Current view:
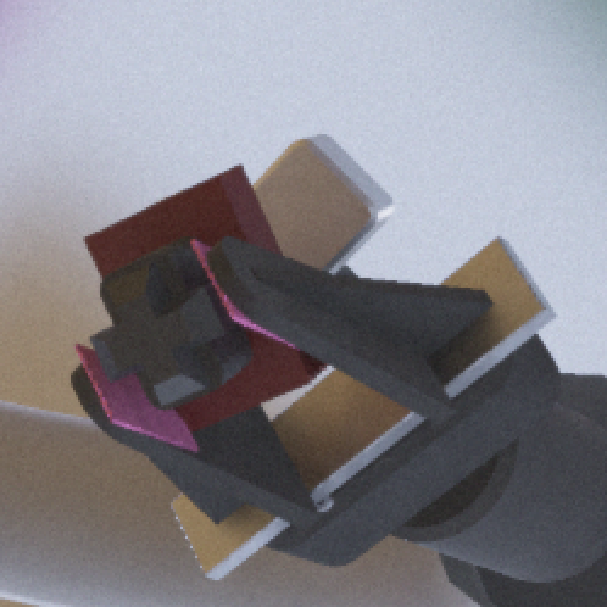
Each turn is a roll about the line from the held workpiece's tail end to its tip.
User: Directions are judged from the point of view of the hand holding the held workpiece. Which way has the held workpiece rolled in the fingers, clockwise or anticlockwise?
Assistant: anticlockwise

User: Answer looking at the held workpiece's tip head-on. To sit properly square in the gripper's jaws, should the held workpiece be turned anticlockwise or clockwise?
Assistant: anticlockwise

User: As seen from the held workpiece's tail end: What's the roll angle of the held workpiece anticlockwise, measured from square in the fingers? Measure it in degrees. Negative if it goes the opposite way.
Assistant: 16

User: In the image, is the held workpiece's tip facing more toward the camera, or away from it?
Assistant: toward

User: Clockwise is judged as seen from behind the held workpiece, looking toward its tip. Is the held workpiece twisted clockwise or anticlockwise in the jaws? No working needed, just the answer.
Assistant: anticlockwise
